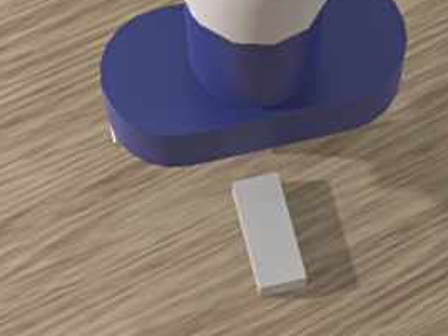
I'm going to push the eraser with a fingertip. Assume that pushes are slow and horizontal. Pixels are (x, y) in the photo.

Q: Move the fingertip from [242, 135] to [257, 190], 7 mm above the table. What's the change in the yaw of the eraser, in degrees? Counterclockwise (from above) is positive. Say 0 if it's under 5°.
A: 0
